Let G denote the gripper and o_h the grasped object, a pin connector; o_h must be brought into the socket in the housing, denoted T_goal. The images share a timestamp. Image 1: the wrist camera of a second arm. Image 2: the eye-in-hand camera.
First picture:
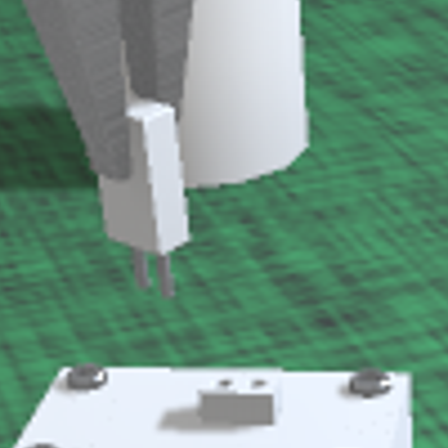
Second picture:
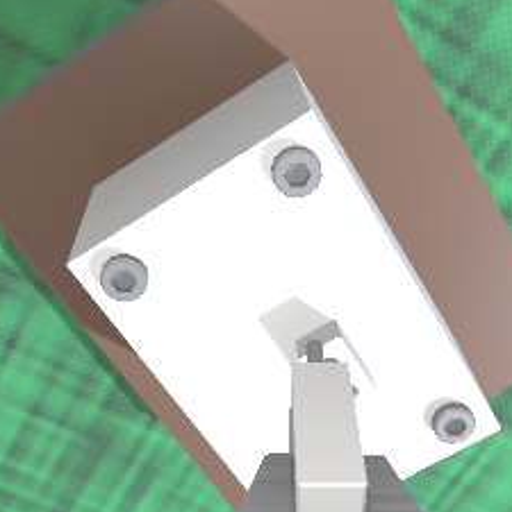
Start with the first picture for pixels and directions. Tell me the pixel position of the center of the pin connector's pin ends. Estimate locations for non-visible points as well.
[155, 290]
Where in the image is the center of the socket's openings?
[239, 383]
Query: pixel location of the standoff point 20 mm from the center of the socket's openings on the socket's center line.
[228, 261]
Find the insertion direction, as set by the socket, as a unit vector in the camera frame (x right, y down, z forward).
[0.05, 0.86, 0.50]
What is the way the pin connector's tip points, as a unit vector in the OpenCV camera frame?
[0.06, 0.83, 0.55]
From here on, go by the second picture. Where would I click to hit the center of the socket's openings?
[339, 379]
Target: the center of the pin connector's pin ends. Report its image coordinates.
[313, 365]
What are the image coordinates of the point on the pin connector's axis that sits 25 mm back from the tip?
[326, 503]
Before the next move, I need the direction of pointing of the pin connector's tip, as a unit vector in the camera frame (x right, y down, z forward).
[0.01, -0.50, 0.86]
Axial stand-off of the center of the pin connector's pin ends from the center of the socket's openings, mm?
14.6 mm
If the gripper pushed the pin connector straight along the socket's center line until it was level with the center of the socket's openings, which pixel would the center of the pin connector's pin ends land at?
[302, 311]
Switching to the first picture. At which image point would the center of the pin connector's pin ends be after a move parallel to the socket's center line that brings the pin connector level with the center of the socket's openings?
[164, 378]
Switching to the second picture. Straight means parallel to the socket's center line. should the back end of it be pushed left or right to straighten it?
right
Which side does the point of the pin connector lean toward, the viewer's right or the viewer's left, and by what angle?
The viewer's right, 3.5°
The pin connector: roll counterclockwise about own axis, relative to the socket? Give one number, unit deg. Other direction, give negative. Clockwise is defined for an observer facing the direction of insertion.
-32.1
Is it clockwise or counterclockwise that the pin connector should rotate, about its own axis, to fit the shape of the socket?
counterclockwise
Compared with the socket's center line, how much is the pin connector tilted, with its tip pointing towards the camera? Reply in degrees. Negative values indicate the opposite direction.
0.7
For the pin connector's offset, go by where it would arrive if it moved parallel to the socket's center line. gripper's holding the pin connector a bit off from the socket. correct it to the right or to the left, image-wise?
to the right
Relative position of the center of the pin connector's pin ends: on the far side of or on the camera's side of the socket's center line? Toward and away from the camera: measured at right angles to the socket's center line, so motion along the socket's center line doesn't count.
camera's side
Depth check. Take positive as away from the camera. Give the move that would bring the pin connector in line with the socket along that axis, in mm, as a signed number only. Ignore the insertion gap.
+11.5
